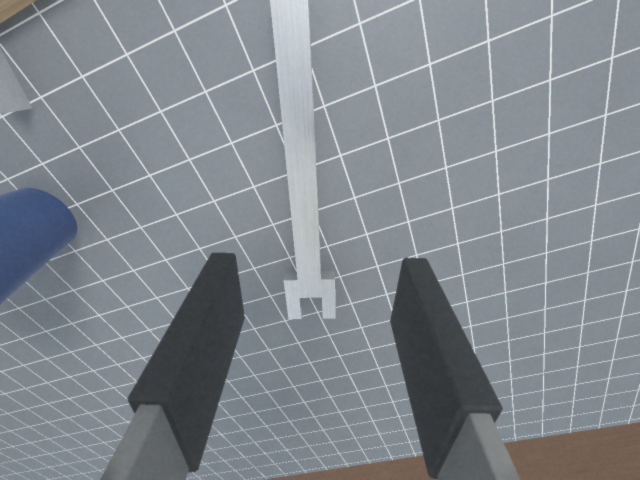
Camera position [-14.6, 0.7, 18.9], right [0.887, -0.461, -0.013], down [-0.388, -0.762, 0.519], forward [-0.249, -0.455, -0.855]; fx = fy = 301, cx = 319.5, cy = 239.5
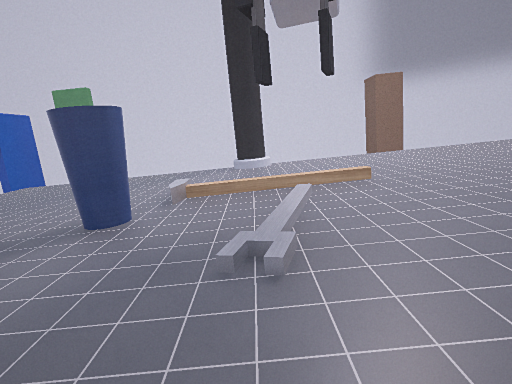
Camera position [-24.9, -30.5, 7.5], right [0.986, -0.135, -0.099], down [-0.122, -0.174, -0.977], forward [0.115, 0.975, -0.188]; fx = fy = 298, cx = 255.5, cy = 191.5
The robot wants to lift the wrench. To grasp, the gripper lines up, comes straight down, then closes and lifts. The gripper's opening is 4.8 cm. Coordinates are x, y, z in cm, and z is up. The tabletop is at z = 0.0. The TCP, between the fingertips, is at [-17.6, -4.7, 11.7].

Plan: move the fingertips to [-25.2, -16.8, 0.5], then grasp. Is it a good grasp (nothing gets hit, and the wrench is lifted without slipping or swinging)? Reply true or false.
false

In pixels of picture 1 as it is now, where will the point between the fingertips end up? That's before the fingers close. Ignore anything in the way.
[306, 330]

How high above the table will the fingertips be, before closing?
0.5 cm
